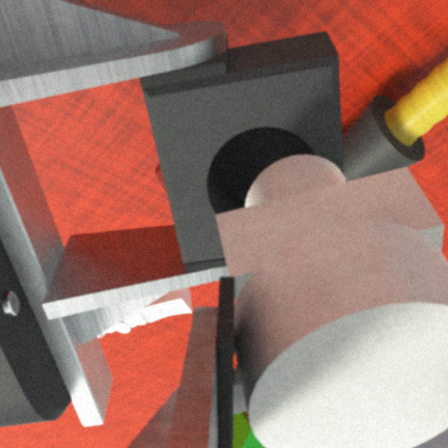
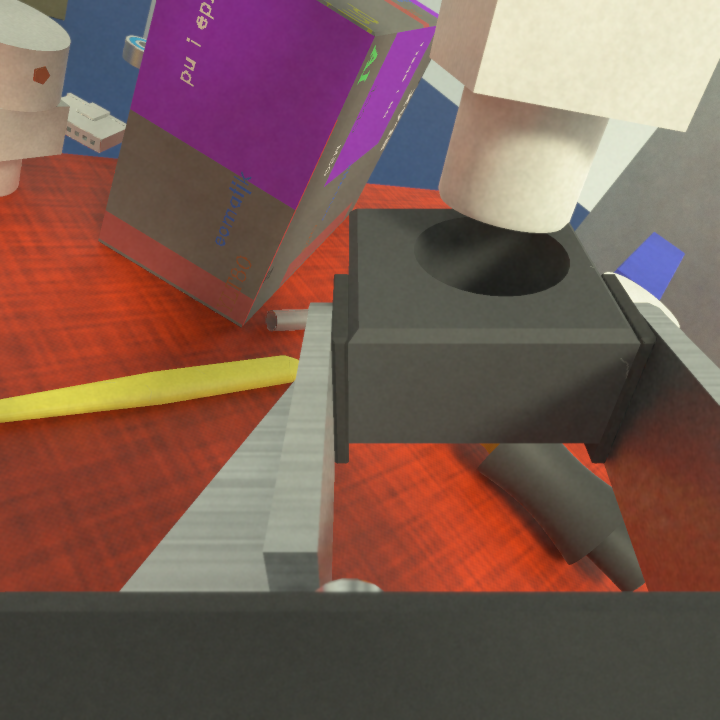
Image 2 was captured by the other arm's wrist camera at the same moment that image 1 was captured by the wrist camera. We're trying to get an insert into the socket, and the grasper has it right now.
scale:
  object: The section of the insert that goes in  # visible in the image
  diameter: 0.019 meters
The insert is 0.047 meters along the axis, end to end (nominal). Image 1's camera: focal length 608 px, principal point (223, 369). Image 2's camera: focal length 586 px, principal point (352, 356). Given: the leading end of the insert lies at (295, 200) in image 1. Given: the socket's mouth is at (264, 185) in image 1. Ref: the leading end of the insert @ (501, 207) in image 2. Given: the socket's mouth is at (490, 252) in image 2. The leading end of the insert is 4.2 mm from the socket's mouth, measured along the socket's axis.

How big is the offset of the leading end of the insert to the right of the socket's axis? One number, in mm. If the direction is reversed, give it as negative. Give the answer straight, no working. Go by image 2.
0.4
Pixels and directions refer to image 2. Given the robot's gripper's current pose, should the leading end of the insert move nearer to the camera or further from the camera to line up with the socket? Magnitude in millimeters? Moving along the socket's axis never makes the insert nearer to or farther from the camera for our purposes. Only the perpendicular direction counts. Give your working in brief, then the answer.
Image 2: tip at (501, 207), socket at (490, 252)
Image 1: tip at (295, 200), socket at (264, 185)
Let g be the gap along the axis, d the offset away from image 2's camera, and s the offset to the right in image 2
s ≈ 0.4 mm
In image 2 it looks 6.5 mm out along the axis: 0.87 g + 0.5 d = 6.5
In image 1 it looks 5.4 mm across the axis (right is positive): 0.97 d - 0.22 s = 5.4
Solving: g = 4.2 mm, d = 5.7 mm
=> Nearer, 5.7 mm
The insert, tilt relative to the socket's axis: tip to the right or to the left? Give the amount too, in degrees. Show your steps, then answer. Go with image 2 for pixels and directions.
Tip at (501, 207)
20 mm back along its center line: (550, 54)
If it were straight, that would be at (528, 55)
The difference has a component of 22.1 px to the right
At about 8.36 px/mm, that's 22.1 / 8.36 = 2.6 mm
Its rear end leans asin(2.6 / 20) = 7° that way, so its tip points to the left
=> Left, 7°
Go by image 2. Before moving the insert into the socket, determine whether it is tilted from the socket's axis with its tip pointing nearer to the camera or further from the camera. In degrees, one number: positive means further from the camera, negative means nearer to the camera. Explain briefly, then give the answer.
If it were straight, the insert would be seen about 64° from end-on
It's seen about 75° from end-on
Its rear end leans 75 - 64 = 11° further from the camera, so its tip points nearer to the camera
=> -11
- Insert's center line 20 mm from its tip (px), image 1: (322, 269)
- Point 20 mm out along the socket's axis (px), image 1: (268, 236)
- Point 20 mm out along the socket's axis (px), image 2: (516, 105)
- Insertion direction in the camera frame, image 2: [0.00, 0.76, 0.65]
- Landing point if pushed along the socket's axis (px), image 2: (496, 234)
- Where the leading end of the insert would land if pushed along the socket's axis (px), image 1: (293, 190)
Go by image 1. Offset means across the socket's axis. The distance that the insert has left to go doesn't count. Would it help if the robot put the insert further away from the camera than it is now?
No
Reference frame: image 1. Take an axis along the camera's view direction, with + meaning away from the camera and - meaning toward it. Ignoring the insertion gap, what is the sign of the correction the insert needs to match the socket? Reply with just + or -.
-
